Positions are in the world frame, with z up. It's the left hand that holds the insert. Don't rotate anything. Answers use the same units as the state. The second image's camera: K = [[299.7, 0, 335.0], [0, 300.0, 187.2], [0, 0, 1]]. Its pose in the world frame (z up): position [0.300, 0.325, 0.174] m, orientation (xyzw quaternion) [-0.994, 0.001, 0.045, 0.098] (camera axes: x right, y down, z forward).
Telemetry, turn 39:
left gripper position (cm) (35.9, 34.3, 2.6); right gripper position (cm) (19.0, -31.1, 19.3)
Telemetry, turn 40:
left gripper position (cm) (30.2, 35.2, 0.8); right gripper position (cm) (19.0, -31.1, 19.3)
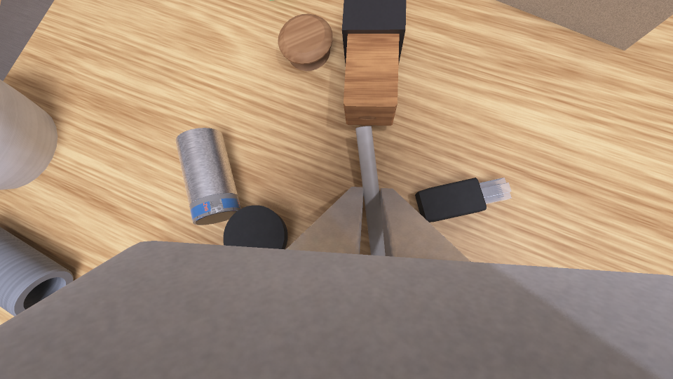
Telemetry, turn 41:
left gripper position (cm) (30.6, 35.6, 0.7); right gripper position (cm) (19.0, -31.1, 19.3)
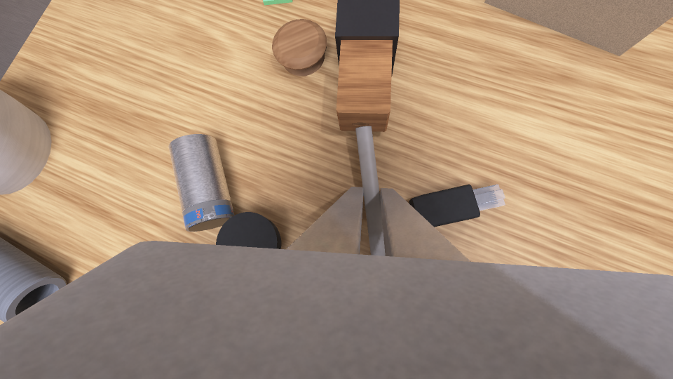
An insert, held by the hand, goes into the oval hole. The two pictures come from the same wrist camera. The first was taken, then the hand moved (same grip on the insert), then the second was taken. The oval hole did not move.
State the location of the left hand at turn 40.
(30.2, 35.2, 0.8)
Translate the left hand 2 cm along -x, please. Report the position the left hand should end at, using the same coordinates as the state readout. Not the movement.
(28.6, 35.6, 0.7)
